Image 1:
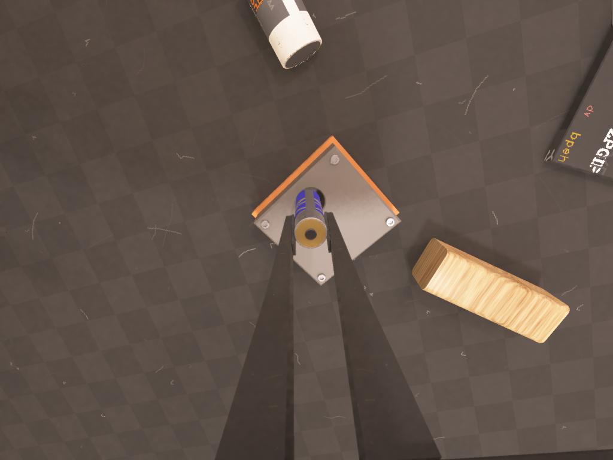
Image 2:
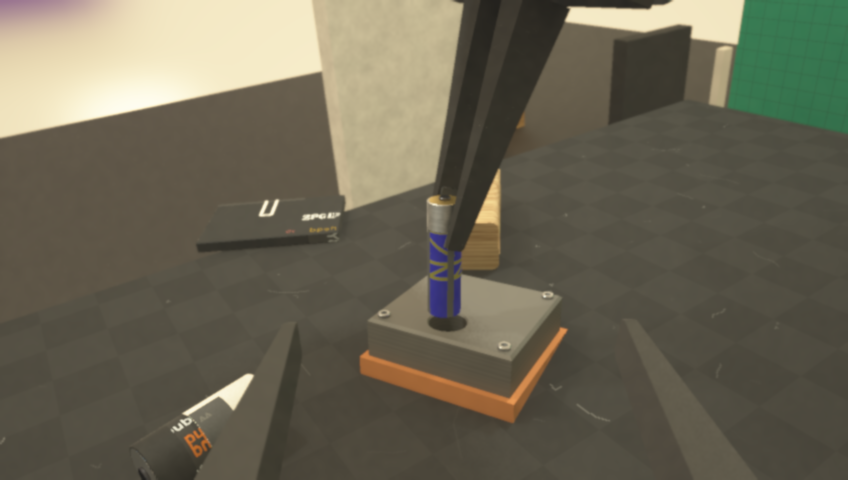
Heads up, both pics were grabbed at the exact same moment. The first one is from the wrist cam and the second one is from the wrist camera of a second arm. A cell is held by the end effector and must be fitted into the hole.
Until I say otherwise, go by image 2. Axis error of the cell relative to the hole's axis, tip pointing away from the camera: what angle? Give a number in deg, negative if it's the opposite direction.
-1

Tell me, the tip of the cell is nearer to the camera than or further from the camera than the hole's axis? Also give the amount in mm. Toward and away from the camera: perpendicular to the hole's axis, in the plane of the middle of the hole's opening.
Nearer, 3 mm

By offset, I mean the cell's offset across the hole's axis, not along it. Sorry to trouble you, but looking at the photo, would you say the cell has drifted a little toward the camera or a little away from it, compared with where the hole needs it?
toward
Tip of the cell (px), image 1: [307, 201]
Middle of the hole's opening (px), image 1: [311, 201]
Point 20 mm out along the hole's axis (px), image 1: [311, 212]
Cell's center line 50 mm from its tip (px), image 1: [310, 233]
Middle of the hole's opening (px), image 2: [447, 321]
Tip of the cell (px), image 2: [444, 310]
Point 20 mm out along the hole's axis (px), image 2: [448, 280]
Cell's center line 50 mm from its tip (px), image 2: [444, 199]
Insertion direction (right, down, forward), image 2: [0.01, 0.93, 0.36]
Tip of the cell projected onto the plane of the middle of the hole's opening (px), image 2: [444, 324]
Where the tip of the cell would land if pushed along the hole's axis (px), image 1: [307, 198]
